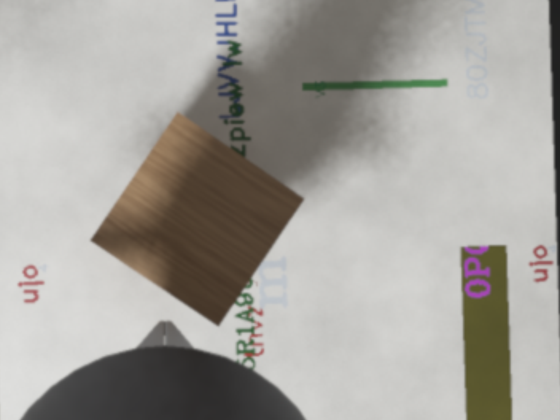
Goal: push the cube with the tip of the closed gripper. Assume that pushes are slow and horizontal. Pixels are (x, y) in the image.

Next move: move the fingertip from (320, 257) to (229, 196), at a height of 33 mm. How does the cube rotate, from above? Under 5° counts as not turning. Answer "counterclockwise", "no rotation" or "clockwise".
counterclockwise
